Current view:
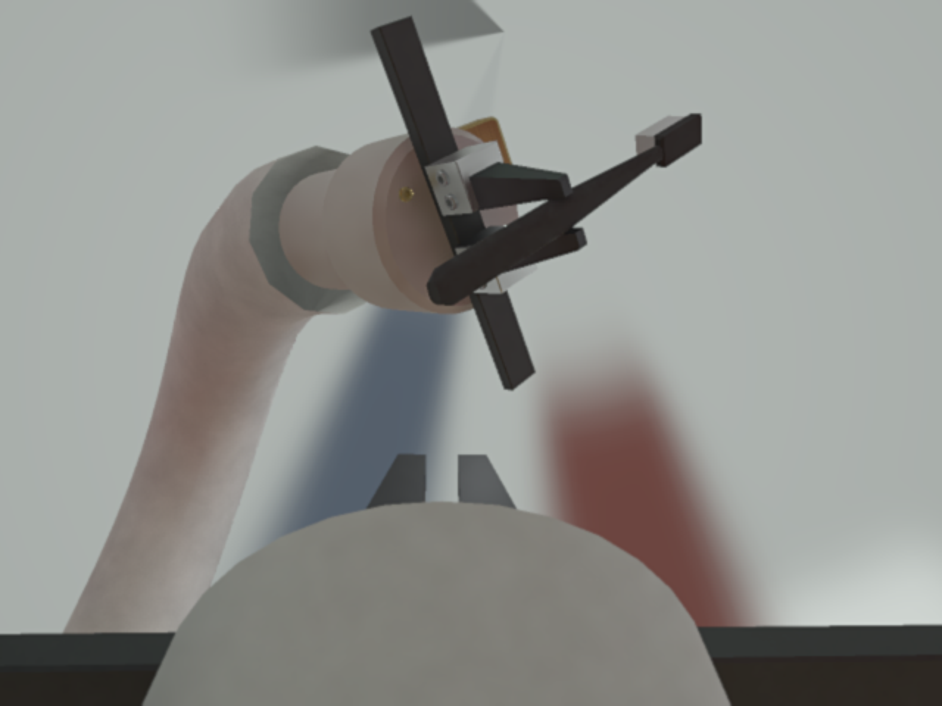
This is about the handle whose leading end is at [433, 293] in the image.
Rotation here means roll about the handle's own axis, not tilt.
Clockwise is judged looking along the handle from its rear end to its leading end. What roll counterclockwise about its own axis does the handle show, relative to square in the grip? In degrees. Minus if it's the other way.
12

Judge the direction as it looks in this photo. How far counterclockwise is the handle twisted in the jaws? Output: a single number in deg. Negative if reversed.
-12
